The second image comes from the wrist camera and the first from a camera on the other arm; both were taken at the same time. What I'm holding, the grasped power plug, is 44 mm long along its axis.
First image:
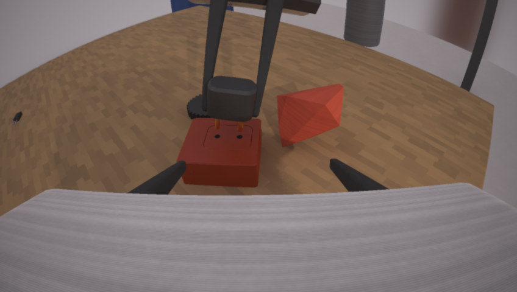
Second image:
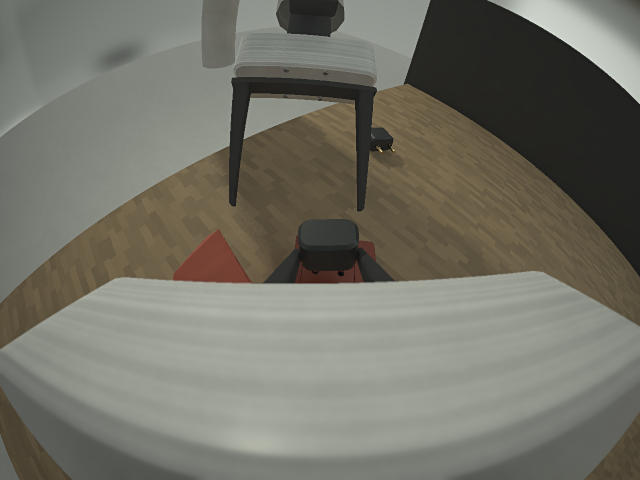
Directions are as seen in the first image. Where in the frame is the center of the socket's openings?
(228,136)
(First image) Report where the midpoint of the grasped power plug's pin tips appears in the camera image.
(228,129)
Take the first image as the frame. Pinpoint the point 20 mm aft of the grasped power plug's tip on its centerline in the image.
(230,109)
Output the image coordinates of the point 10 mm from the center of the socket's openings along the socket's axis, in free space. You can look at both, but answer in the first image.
(227,127)
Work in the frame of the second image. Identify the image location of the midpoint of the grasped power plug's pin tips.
(328,269)
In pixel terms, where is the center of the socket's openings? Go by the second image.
(328,272)
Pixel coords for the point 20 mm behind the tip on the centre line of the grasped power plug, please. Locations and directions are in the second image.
(328,254)
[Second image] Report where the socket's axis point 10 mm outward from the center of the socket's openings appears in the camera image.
(330,265)
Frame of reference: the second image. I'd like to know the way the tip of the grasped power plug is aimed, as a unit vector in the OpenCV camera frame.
[0.01, 0.60, 0.80]
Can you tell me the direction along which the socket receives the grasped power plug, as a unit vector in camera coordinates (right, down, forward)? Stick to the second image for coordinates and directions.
[-0.15, 0.59, 0.79]
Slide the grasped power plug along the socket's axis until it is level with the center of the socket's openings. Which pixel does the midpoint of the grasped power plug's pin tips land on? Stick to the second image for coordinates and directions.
(327,274)
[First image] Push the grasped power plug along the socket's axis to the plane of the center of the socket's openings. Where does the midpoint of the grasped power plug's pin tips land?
(229,135)
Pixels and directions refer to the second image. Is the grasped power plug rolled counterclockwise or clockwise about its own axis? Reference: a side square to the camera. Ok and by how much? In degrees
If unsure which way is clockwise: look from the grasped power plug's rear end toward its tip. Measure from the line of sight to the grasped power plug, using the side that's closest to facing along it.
0°
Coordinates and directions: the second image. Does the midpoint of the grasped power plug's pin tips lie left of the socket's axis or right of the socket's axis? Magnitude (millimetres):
0 mm
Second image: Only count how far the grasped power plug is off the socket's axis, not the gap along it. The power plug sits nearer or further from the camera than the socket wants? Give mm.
Nearer, 2 mm.
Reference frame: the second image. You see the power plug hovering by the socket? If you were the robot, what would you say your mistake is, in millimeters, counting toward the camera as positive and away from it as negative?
+2 mm
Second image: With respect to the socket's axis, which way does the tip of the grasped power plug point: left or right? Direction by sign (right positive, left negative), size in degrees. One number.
9
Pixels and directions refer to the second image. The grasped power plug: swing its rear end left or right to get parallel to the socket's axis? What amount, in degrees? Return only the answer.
9° right
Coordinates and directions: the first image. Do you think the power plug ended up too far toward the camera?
No
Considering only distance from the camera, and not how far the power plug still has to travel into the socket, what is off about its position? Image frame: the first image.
It is too far from the camera
